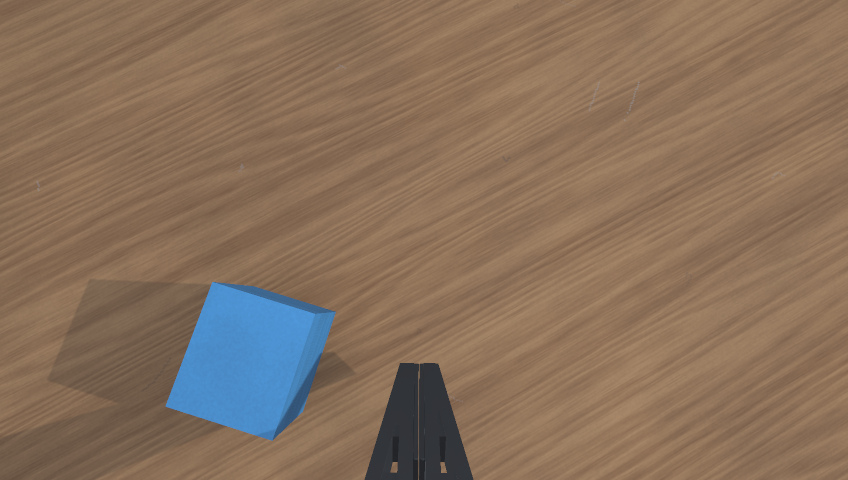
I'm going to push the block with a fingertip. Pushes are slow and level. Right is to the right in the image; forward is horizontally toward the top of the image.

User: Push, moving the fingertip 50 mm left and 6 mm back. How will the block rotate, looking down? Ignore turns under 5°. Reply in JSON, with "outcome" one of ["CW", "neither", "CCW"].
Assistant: {"outcome": "CW"}

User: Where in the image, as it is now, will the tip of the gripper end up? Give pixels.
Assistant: [234, 397]

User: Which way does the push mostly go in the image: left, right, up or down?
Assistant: left

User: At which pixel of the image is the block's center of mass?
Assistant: [261, 352]
